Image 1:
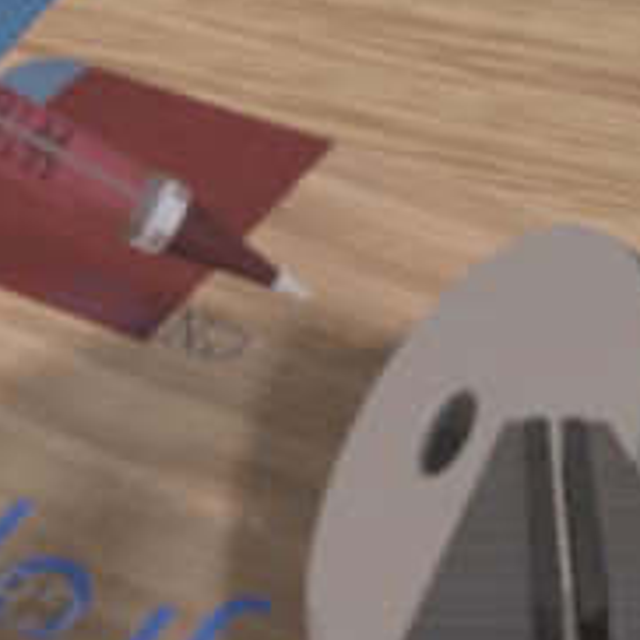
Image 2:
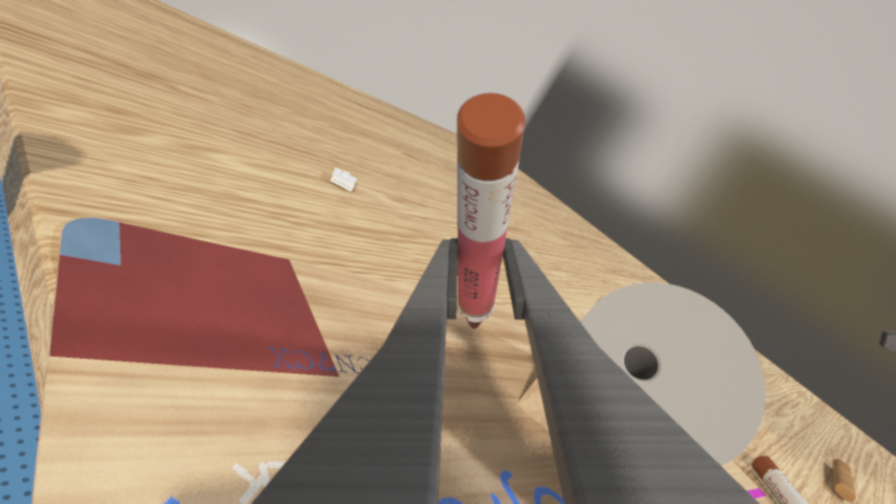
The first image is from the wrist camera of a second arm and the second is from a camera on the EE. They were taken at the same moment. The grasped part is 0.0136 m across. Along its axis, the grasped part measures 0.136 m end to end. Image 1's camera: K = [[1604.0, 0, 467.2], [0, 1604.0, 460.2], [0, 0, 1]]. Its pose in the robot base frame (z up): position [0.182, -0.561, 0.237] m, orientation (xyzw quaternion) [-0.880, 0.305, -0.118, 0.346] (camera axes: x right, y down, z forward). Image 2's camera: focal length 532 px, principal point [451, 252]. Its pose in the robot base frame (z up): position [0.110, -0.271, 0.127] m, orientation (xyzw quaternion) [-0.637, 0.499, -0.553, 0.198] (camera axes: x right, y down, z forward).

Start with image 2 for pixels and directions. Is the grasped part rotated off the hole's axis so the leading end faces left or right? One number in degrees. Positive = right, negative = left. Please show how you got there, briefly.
Leading end at [473, 330]
50 mm back along its center line: [477, 284]
If it were straight, that would be at [481, 284]
The difference has a component of 3.9 px left
At about 2.93 px/mm, that's 3.9 / 2.93 = 1.3 mm
Its rear end leans asin(1.3 / 50) = 1° that way, so its leading end points right
Final answer: 1
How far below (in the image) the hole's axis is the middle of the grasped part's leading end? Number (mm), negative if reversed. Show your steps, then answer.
Leading end at [473, 330], hole at [641, 362]
Gap along the axis ≈ 1.3 mm
Pushed straight in, it lands at [473, 331]
Its miss has a component of 30.7 px up in the image
Scale that way ≈ 2.32 px/mm
Offset = 30.7 / 2.32 = 13.2 mm
Final answer: -13.2
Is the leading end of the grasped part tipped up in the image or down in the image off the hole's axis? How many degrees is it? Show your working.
Leading end at [473, 330]
50 mm back along its center line: [477, 284]
If it were straight, that would be at [481, 284]
The difference has a component of 0.2 px up in the image
At about 2.72 px/mm, that's 0.2 / 2.72 = 0.1 mm
Its rear end leans asin(0.1 / 50) = 0° that way
Final answer: 0°
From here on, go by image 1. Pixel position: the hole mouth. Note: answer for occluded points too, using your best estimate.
[443, 430]
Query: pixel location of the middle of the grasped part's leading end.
[308, 297]
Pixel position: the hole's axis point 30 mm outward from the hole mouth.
[280, 344]
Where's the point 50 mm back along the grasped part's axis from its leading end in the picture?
[72, 167]
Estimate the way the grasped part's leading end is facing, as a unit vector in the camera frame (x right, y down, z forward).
[0.78, 0.41, 0.47]
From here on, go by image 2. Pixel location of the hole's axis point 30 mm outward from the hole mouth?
[669, 341]
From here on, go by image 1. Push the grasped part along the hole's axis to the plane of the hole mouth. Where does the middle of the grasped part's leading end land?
[313, 300]
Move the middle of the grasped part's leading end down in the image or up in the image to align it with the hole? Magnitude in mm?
Down, 8.9 mm
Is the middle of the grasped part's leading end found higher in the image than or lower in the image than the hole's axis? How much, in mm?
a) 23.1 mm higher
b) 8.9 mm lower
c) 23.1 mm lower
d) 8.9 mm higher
d
